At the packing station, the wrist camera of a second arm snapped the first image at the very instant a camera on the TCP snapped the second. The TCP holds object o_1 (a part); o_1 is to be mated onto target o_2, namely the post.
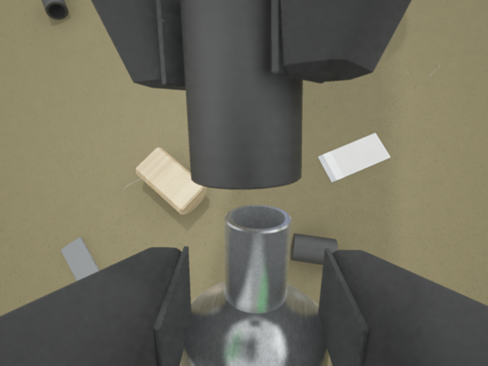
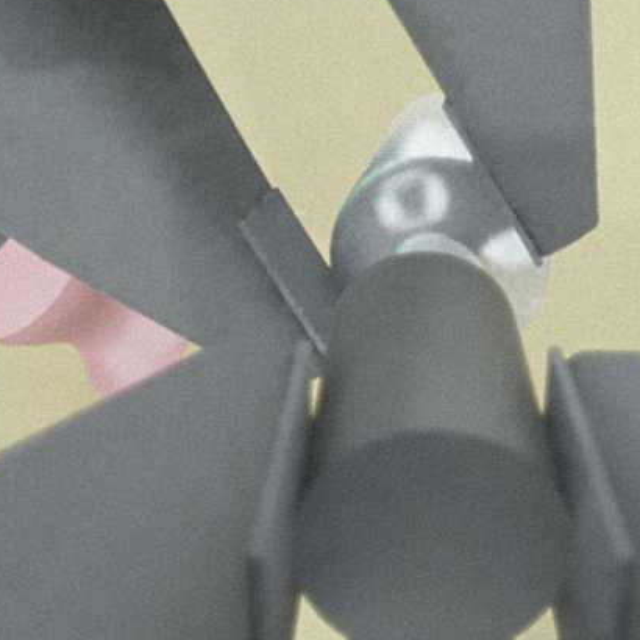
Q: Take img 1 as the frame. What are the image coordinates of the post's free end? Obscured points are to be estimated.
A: (257, 216)
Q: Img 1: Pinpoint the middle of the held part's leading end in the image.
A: (246, 177)
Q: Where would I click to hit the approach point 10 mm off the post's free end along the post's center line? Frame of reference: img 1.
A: (259, 161)
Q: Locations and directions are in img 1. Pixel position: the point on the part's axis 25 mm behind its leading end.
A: (242, 5)
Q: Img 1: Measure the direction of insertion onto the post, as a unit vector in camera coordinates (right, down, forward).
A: [-0.02, 0.95, 0.30]
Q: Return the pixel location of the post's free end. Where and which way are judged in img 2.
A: (428, 339)
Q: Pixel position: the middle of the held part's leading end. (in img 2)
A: (423, 336)
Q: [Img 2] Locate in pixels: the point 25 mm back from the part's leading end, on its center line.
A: (431, 533)
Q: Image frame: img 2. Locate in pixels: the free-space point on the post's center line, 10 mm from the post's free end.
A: (421, 386)
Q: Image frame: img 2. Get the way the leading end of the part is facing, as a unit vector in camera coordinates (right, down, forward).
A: [-0.01, -0.30, 0.96]
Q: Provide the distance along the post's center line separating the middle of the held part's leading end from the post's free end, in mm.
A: 8 mm
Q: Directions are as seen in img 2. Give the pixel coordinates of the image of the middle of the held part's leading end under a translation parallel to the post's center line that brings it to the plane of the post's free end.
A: (428, 301)
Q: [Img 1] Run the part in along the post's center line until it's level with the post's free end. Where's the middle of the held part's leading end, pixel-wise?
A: (245, 225)
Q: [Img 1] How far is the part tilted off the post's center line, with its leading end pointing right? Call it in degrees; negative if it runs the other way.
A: +2.5
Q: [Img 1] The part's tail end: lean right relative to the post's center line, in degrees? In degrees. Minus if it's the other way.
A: -2.5
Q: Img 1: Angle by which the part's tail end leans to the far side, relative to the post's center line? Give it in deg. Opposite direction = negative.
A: +6.0
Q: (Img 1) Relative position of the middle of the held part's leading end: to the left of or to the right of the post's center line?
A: left
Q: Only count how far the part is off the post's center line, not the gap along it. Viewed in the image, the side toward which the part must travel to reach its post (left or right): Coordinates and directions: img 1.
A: Right
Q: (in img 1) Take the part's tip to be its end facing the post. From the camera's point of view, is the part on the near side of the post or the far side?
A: The near side.
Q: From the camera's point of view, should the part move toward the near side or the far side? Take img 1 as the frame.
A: Toward the far side.
